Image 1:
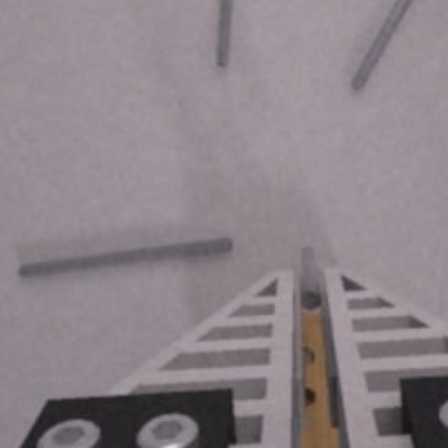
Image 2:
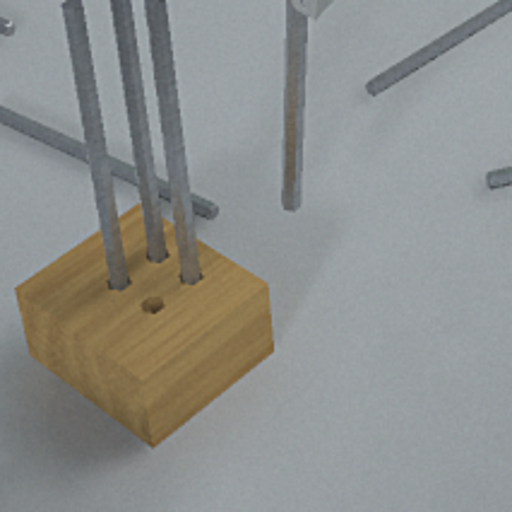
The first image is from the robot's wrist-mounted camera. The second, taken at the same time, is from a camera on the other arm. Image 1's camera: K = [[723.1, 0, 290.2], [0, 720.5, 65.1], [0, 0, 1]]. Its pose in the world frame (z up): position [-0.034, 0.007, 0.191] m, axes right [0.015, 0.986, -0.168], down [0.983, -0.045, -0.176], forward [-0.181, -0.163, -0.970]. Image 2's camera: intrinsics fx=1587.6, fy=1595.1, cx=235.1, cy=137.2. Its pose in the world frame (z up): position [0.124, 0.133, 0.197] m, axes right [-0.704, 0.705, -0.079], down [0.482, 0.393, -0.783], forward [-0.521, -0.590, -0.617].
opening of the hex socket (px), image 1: [307, 397]
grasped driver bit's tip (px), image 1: [307, 252]
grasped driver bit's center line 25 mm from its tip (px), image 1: [308, 267]
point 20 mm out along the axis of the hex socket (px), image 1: [292, 423]
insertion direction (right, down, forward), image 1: [0.17, 0.18, 0.97]
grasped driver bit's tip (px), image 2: [291, 205]
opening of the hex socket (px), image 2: [152, 305]
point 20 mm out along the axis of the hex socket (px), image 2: [138, 212]
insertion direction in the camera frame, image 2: [0.08, 0.78, 0.62]
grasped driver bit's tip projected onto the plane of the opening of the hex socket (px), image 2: [291, 207]
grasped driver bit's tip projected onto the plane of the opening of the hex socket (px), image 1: [307, 252]
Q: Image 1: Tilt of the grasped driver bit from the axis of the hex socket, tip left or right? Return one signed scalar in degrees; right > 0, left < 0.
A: -9
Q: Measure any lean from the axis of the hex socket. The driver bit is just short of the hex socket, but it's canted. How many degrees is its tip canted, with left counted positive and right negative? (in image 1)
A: +9°
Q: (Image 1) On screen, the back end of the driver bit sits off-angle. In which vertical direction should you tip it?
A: Up
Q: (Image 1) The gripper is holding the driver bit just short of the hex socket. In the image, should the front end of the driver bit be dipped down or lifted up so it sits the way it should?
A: down
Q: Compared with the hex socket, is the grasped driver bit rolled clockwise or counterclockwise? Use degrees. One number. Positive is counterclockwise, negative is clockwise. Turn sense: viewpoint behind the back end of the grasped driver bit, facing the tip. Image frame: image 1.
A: 0
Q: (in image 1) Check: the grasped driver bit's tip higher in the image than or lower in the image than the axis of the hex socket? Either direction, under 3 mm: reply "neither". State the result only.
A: higher
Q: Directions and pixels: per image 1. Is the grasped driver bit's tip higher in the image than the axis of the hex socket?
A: yes
